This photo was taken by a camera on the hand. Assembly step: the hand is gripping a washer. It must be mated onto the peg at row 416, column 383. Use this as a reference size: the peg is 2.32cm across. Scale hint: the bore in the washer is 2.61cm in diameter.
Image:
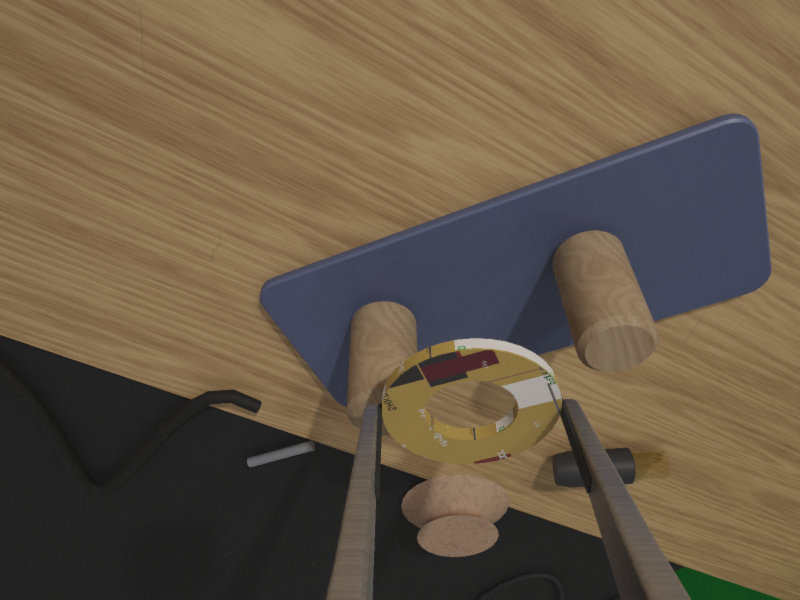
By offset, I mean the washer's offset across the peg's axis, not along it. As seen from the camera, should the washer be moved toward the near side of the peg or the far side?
far

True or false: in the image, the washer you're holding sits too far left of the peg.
False

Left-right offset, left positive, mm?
-25.9 mm

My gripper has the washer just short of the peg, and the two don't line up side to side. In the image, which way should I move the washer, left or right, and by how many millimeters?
Left, 25.9 mm
